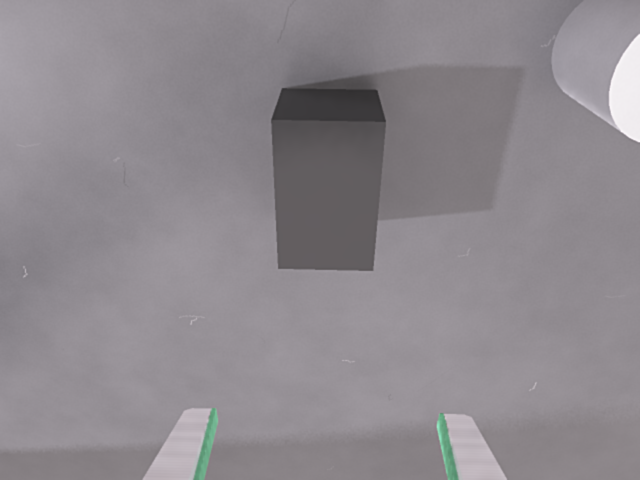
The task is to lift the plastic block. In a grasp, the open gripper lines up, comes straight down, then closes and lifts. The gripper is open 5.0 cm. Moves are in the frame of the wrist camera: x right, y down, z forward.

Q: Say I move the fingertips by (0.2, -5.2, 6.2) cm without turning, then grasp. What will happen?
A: The fingers miss it, and close on air.
